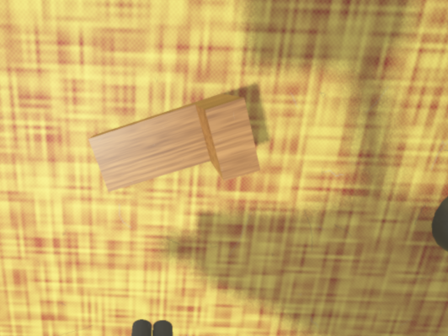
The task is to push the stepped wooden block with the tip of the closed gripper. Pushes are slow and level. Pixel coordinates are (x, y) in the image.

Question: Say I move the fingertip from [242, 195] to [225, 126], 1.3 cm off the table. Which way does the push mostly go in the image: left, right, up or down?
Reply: up

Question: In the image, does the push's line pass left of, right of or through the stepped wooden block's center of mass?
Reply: Right of it

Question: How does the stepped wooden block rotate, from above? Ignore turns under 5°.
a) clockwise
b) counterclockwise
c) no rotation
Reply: b
